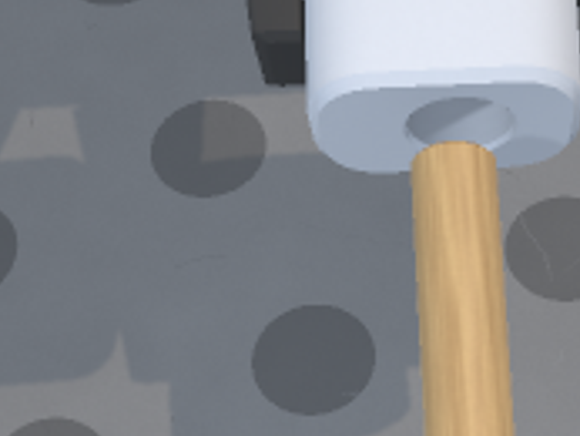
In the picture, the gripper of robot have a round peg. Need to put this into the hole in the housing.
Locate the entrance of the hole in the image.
(460, 127)
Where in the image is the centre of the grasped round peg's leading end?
(453, 159)
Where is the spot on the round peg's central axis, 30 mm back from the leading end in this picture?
(467, 397)
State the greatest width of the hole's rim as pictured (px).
104 px
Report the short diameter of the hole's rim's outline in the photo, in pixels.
53 px
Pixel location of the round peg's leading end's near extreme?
(452, 140)
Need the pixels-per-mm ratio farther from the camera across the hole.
4.1
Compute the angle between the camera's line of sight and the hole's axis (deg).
61°
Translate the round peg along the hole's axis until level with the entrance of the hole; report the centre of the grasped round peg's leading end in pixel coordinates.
(450, 112)
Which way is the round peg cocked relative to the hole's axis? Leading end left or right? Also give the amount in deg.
Left, 1°
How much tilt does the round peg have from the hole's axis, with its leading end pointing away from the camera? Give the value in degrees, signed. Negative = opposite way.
0
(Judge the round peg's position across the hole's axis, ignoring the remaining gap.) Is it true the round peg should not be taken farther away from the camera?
No
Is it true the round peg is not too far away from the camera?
Yes
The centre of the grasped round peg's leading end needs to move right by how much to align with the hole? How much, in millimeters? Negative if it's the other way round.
1.1
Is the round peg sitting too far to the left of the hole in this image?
Yes
